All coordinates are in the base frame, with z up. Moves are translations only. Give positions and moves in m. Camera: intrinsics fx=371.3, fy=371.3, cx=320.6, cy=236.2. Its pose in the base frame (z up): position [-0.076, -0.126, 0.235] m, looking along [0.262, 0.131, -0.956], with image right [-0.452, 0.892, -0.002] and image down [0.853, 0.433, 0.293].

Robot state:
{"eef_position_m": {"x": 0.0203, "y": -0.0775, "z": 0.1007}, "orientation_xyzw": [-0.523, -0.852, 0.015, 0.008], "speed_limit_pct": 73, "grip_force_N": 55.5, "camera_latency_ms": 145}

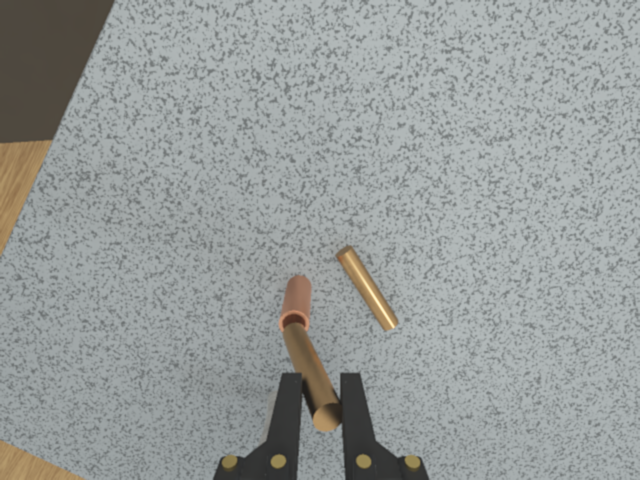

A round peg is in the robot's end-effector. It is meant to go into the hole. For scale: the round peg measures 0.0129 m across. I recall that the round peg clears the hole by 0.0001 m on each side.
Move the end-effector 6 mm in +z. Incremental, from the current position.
{"x": 0.0000, "y": 0.0000, "z": 0.0060}
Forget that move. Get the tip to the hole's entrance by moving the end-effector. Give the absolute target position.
{"x": 0.0204, "y": -0.0783, "z": 0.0921}
